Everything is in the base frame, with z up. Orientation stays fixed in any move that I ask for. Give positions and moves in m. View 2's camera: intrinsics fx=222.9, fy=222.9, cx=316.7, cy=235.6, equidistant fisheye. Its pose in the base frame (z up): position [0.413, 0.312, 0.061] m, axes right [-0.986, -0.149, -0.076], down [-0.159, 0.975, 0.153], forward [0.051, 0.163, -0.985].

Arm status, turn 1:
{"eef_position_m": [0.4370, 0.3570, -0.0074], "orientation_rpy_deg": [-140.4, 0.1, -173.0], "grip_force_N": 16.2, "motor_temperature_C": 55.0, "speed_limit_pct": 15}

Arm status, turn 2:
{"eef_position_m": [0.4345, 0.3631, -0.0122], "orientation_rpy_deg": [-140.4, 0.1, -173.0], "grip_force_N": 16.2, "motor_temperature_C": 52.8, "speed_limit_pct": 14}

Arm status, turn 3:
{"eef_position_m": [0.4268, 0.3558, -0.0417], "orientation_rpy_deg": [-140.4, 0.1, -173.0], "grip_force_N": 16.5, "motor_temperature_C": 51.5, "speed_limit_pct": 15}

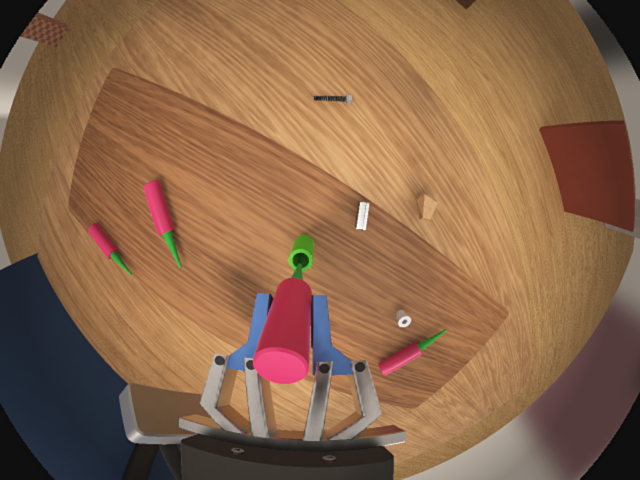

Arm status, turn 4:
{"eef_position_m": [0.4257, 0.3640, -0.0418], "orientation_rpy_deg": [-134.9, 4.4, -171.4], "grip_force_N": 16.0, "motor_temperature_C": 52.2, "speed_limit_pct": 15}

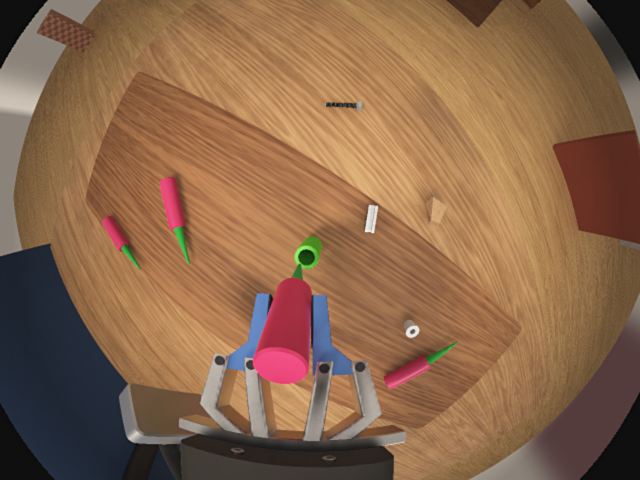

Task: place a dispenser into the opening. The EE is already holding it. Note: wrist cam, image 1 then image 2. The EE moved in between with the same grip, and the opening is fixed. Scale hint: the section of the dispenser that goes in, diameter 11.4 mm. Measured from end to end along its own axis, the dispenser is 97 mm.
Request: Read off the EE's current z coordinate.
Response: -0.0418 m
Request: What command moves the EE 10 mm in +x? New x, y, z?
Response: [0.4357, 0.3640, -0.0418]
